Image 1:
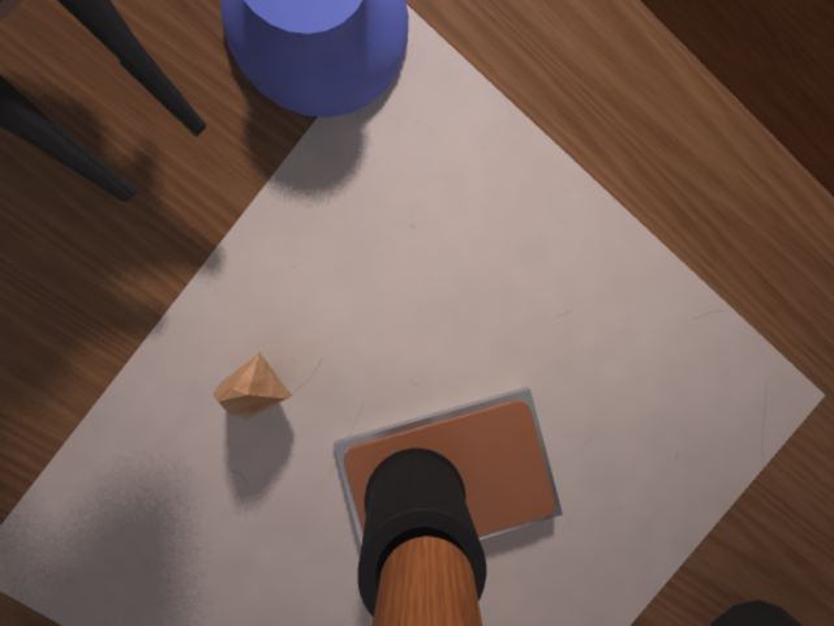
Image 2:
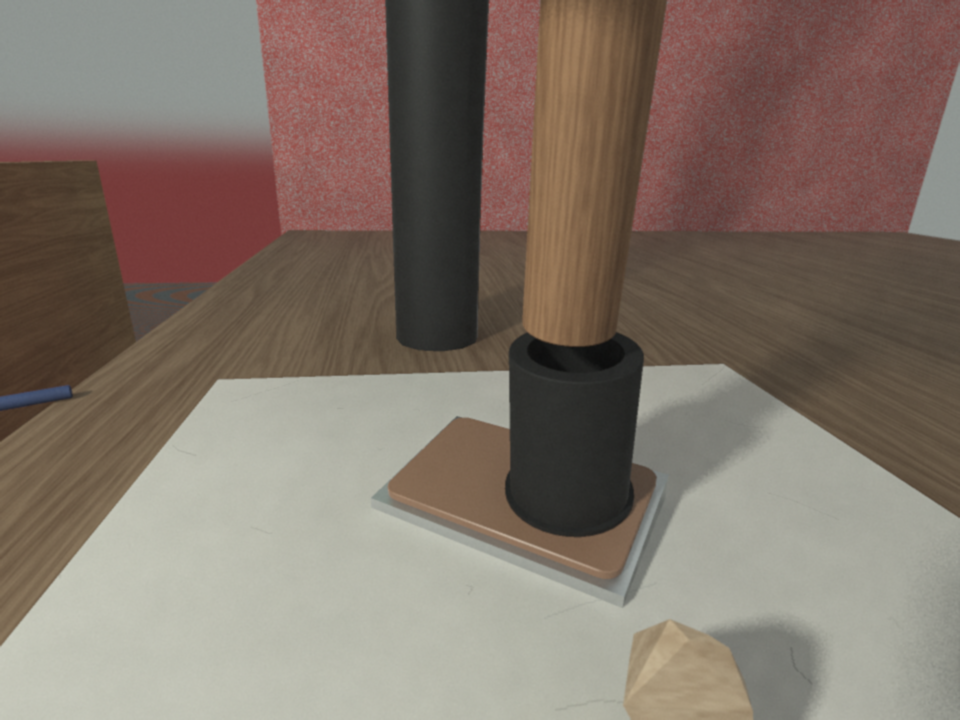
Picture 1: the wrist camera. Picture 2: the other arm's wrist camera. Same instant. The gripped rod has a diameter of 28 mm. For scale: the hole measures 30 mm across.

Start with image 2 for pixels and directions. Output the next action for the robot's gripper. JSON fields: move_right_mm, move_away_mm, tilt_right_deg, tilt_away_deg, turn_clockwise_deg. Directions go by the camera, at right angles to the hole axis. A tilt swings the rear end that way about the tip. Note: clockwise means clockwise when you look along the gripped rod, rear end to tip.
{"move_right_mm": 2.2, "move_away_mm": 2.0, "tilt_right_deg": -3, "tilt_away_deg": 2, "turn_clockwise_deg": 0}
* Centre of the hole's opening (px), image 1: (422, 574)
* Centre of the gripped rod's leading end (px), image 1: (427, 584)
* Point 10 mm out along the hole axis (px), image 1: (424, 594)
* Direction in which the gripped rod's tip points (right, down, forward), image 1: [0.00, 0.00, 1.00]
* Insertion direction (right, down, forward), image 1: [-0.07, -0.01, 1.00]
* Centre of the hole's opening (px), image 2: (575, 350)
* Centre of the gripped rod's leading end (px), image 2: (568, 323)
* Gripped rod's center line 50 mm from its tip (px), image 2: (587, 146)
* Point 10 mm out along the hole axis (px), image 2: (576, 320)
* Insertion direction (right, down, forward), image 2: [0.04, 0.89, 0.45]
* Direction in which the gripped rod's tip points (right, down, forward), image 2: [-0.01, 0.87, 0.50]
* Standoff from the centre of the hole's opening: 9.6 mm
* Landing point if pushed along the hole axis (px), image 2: (567, 352)
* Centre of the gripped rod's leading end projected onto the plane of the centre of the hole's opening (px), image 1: (425, 564)
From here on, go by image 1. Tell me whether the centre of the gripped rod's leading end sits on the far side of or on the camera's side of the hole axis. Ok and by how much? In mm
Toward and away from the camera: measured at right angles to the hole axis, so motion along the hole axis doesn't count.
Camera's side, 2.8 mm
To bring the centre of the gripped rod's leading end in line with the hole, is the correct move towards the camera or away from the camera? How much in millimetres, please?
Away, 2.8 mm
